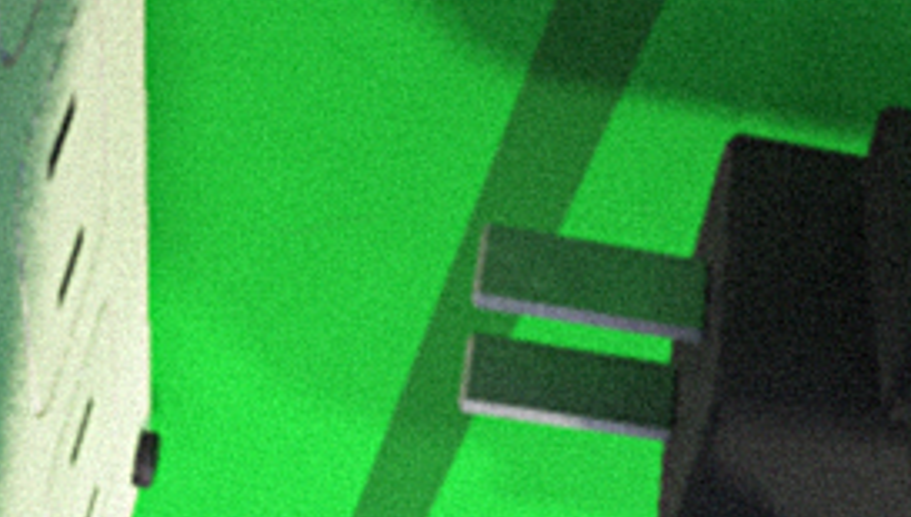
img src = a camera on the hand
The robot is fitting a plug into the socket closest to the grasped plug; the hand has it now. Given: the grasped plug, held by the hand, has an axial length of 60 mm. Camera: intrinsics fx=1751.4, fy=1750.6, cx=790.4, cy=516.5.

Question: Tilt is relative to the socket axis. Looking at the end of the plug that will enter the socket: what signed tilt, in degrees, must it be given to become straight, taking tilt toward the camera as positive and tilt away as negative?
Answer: 2°
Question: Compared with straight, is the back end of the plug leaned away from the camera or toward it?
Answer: Toward the camera
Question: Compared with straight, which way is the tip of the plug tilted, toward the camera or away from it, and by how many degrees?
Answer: Away from the camera, 2°
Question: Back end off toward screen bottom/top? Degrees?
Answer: Toward screen top, 2°
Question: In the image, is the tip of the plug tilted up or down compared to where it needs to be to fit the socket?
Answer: down
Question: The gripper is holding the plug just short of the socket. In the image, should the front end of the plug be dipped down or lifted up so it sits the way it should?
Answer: up
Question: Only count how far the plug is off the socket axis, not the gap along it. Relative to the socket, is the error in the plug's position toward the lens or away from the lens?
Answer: Away from the lens
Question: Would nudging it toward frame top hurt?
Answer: No
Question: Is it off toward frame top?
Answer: No
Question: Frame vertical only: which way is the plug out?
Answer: Toward the bottom
